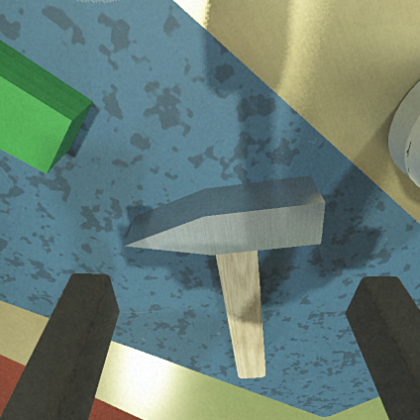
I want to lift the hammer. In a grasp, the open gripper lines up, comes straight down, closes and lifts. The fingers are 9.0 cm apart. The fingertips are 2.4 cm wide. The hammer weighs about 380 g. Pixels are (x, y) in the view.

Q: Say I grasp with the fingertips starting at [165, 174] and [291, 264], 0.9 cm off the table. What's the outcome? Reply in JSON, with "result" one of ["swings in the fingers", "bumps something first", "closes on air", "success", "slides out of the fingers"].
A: {"result": "success"}
